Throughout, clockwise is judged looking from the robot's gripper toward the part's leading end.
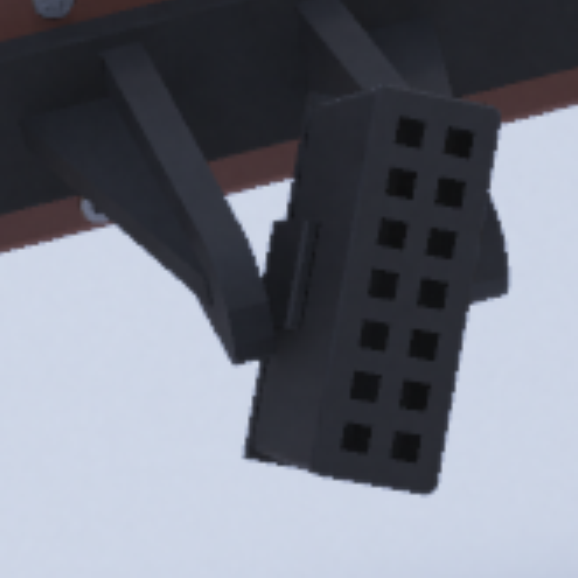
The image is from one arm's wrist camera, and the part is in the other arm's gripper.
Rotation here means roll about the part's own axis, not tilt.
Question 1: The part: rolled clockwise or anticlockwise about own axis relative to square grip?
Anticlockwise
